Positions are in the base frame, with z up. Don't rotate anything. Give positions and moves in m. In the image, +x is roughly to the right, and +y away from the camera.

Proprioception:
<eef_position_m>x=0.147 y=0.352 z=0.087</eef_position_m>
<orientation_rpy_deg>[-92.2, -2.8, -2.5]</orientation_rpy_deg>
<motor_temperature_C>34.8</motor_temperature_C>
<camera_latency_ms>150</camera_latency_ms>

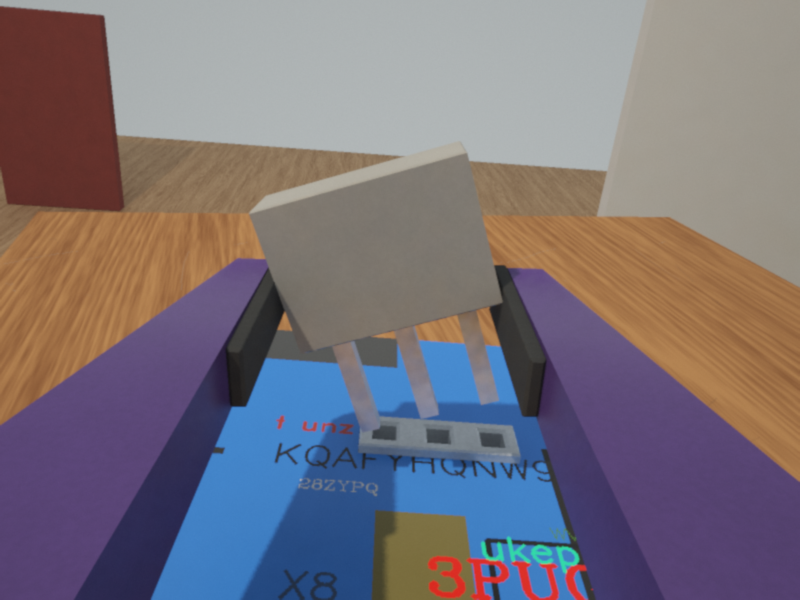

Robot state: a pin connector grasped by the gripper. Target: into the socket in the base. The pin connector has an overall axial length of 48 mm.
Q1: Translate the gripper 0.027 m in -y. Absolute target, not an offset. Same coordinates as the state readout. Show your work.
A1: Now at x=0.147 y=0.352 z=0.087
Move by x=0.000 y=-0.027 z=0.000
x: 0.147 + 0.000 = 0.147
y: 0.352 - 0.027 = 0.325
z: 0.087 + 0.000 = 0.087
Answer: x=0.147 y=0.325 z=0.087
